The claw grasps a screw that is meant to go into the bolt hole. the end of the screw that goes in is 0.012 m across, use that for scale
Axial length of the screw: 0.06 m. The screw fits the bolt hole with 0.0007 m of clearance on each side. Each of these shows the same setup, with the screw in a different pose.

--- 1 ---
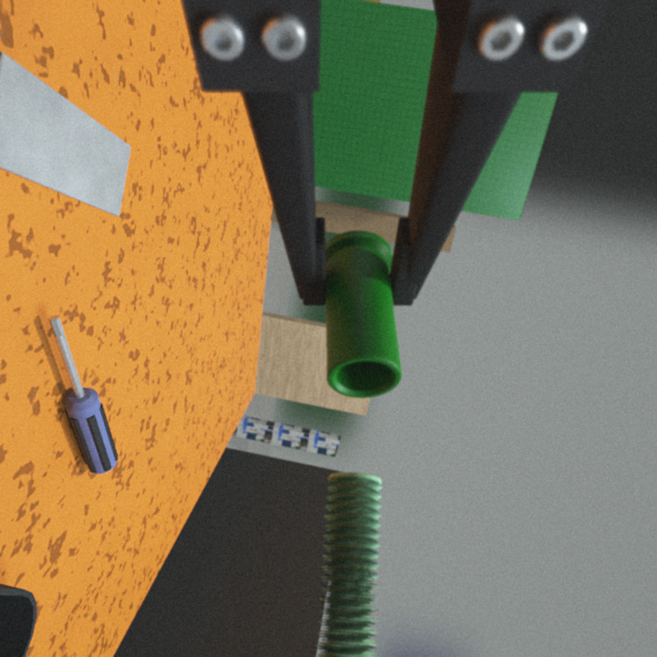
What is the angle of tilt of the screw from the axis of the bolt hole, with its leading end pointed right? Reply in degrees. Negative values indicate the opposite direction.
+6
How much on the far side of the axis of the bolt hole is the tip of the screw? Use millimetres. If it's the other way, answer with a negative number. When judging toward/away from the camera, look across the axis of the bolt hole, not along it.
+3.3
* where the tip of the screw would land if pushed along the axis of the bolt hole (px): (350, 387)
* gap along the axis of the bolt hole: 23.1 mm

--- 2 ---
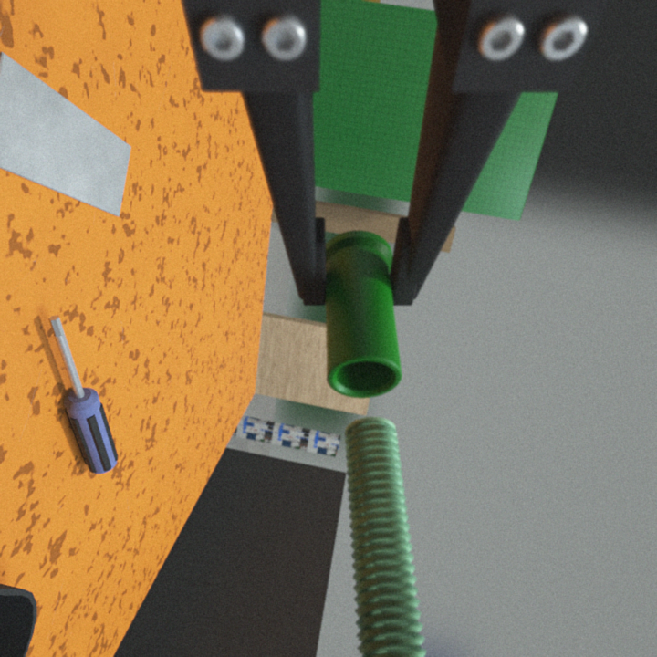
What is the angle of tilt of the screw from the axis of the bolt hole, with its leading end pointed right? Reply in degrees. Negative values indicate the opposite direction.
-1
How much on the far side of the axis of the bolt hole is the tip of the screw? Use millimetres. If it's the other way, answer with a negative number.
+2.6
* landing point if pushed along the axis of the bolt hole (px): (366, 385)
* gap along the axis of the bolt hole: 12.0 mm
